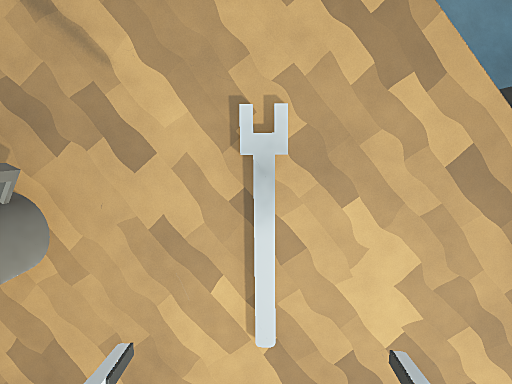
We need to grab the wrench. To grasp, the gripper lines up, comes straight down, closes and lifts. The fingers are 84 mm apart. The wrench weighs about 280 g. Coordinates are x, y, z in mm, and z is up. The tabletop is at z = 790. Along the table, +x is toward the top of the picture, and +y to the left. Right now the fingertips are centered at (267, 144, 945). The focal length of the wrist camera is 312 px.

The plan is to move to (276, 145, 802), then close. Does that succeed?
No
